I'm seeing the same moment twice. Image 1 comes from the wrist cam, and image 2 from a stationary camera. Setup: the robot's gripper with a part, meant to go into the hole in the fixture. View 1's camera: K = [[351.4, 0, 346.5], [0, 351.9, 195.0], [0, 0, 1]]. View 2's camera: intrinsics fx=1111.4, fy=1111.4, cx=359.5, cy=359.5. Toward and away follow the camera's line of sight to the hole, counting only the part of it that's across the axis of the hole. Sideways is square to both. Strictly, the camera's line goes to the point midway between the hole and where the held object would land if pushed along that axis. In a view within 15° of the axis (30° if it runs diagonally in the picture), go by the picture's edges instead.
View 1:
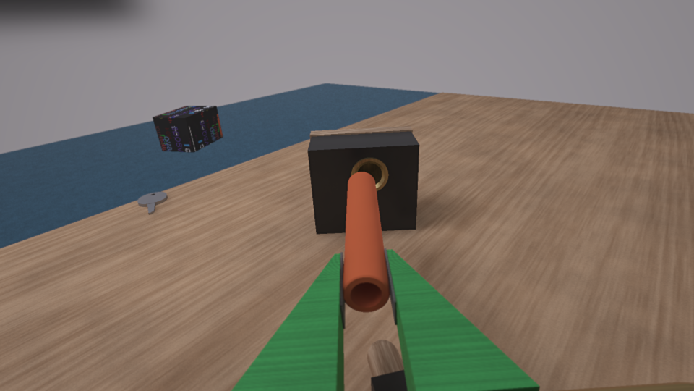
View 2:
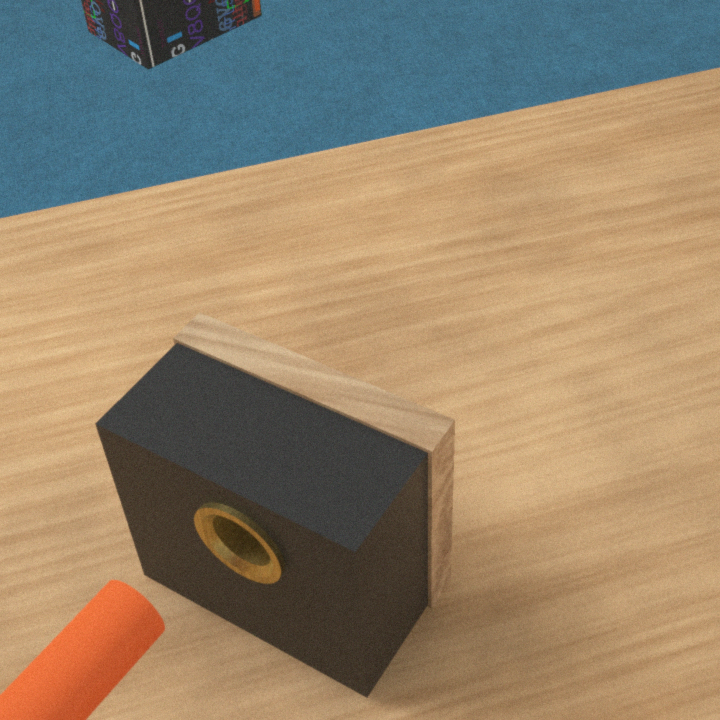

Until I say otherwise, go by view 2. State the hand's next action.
Tilt the part's tail end 2° right, pivoting on its tip. Shift the part 8.9 mm right and 2.4 mm to the far side. Then push it straight in.
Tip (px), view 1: (361, 184)
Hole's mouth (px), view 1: (369, 175)
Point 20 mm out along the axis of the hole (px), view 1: (371, 188)
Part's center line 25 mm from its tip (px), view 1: (362, 202)
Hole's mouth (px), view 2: (236, 546)
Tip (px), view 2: (136, 606)
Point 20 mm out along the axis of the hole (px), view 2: (185, 609)
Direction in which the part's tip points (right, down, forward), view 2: [0.55, -0.60, 0.58]
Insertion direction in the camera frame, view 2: [0.53, -0.62, 0.58]
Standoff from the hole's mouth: 27.6 mm
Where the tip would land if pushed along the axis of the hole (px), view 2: (210, 519)
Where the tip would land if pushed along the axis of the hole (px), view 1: (359, 167)
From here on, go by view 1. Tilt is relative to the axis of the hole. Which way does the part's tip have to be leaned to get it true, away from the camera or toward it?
Toward
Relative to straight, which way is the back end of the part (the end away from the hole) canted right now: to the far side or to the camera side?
Camera side
